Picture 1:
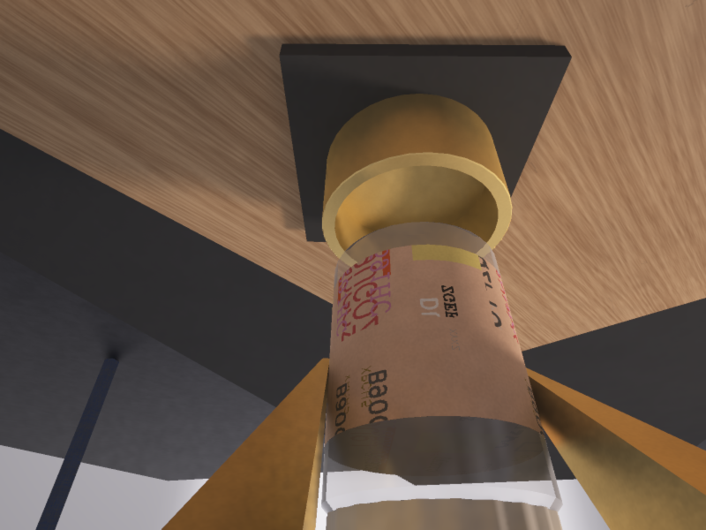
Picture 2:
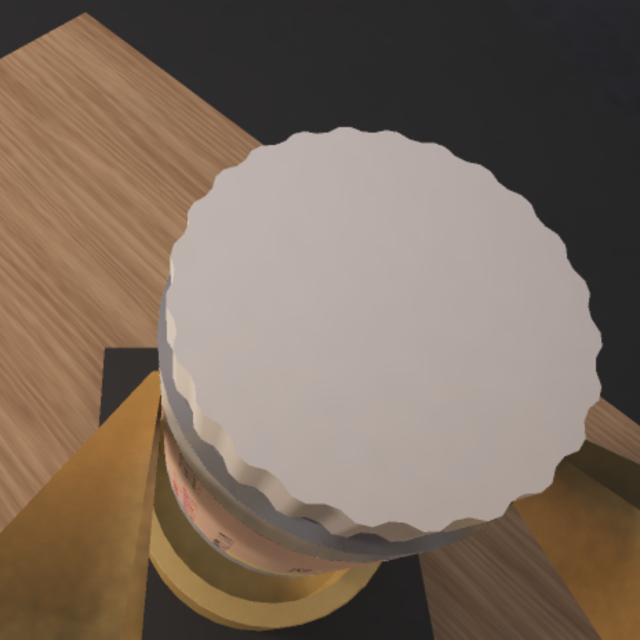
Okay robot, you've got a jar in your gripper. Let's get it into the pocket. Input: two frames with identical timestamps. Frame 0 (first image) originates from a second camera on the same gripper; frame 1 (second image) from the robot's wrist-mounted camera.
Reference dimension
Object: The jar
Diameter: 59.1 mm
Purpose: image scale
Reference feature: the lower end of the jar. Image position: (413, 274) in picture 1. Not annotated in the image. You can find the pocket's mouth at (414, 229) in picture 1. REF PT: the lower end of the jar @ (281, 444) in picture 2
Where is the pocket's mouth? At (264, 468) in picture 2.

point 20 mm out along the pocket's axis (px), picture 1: (418, 269)
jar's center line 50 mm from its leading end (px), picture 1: (427, 408)
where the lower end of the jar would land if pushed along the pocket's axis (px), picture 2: (270, 464)

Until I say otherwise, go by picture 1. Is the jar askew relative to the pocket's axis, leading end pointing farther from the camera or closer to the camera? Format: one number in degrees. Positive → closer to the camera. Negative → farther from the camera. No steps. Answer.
-3

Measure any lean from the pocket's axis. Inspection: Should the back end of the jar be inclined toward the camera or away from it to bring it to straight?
The back end should be inclined 3° away from the camera.
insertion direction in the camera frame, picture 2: [-0.03, 0.56, 0.83]
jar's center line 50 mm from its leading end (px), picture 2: (320, 384)
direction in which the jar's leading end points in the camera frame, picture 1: [0.02, -0.77, 0.63]
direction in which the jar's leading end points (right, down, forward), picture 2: [-0.03, 0.52, 0.85]

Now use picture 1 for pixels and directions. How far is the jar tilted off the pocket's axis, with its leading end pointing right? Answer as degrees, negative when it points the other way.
0
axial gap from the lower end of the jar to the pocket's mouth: 2.16 cm
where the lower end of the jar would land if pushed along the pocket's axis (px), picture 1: (409, 230)
